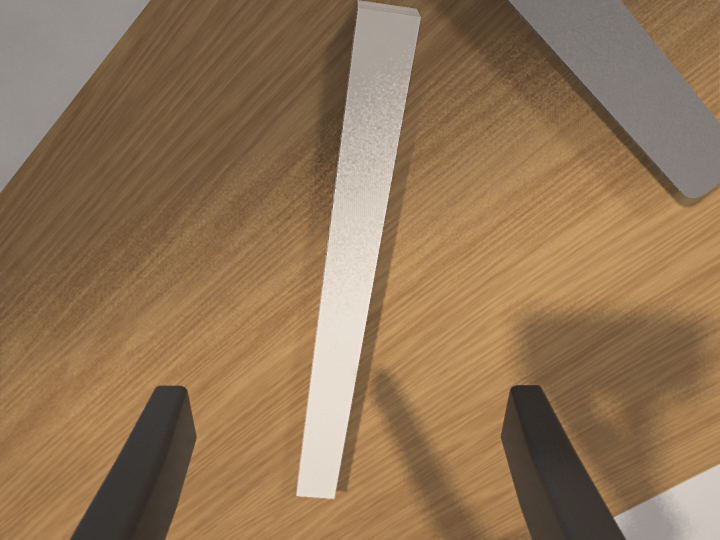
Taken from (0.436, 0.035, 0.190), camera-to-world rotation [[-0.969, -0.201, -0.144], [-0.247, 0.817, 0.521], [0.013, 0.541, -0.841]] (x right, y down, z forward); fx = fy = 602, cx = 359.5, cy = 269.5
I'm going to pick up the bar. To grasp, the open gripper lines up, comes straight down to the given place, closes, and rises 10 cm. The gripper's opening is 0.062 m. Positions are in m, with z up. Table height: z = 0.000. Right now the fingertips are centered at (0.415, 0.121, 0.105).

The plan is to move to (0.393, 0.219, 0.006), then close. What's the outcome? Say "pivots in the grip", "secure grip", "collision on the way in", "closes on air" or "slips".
secure grip
